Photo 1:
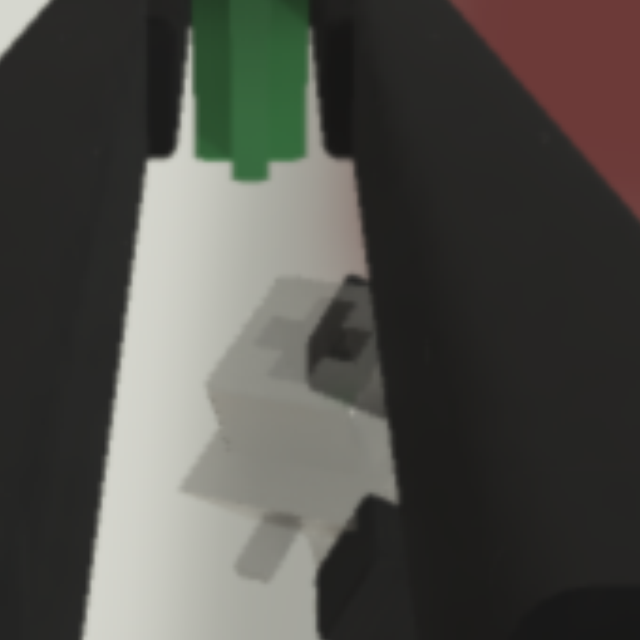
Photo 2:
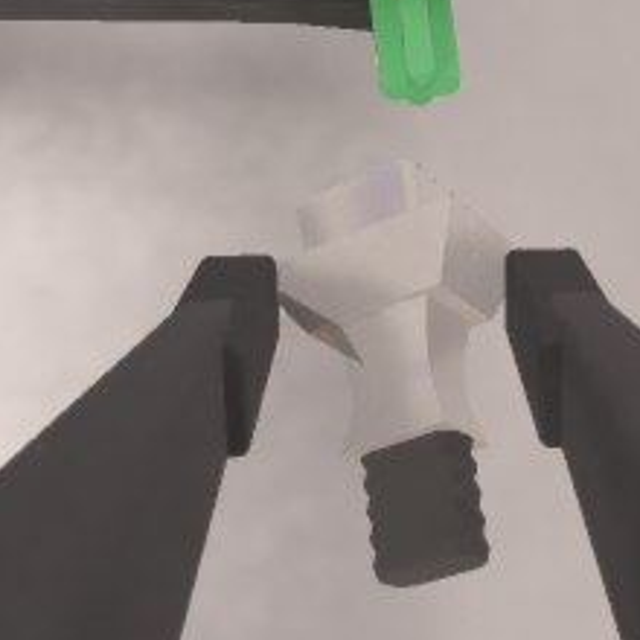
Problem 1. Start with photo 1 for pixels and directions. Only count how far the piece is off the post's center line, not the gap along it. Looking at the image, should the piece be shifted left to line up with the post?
Yes

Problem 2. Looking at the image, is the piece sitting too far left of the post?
No

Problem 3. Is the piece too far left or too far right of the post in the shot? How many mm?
Right, 6.7 mm

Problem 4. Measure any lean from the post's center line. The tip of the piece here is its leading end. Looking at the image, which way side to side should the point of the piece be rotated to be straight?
Right

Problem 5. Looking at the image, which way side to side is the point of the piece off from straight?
Left

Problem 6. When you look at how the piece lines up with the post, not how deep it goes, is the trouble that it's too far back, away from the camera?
No
